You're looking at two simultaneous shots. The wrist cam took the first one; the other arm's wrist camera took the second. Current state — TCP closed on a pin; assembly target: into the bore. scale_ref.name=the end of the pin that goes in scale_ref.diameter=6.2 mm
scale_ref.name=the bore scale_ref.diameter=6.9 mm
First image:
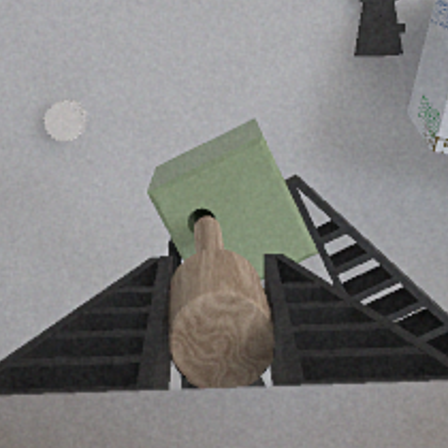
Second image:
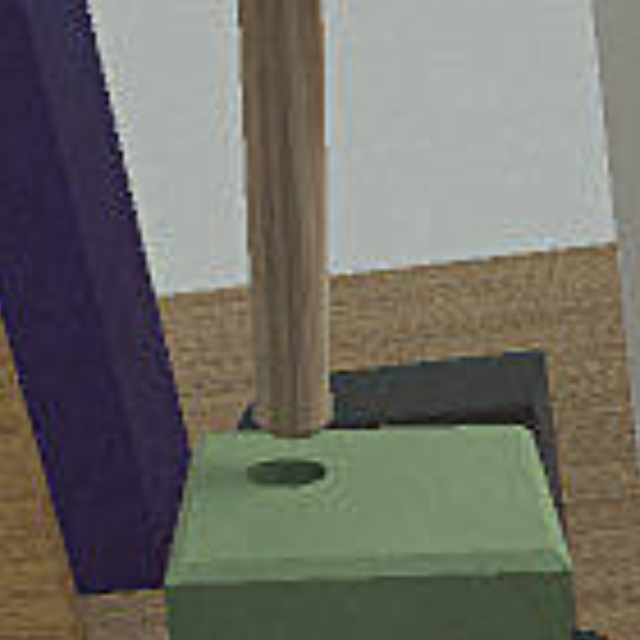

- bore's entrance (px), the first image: (202, 222)
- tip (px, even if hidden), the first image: (207, 228)
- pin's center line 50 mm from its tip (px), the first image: (216, 296)
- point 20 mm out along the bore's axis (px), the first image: (201, 244)
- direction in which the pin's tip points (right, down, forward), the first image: [-0.10, -0.35, 0.93]
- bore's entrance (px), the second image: (285, 473)
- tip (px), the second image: (293, 431)
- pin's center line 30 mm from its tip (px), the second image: (281, 46)
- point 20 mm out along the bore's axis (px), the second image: (269, 231)
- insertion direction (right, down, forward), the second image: [0.00, 0.88, 0.47]
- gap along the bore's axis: 4 mm
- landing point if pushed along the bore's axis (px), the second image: (295, 476)
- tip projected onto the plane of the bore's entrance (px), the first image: (207, 224)
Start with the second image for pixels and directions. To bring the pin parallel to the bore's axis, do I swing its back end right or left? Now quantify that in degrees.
left, 1.8 degrees
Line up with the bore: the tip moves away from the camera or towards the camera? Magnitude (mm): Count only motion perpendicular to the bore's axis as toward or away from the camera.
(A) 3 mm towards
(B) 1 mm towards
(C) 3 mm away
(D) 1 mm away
D
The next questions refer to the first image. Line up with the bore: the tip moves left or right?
left
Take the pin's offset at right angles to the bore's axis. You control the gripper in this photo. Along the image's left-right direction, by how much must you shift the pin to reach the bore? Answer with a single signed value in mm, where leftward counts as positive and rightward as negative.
+1 mm
